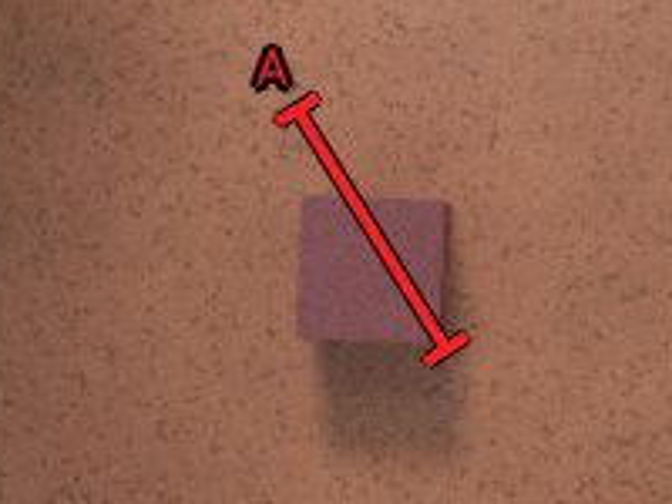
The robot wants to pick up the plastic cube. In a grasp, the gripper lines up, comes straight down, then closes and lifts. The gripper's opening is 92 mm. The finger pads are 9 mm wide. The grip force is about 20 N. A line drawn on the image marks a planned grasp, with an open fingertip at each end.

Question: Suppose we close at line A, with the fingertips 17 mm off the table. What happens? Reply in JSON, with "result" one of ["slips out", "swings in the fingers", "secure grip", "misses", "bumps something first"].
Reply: {"result": "secure grip"}
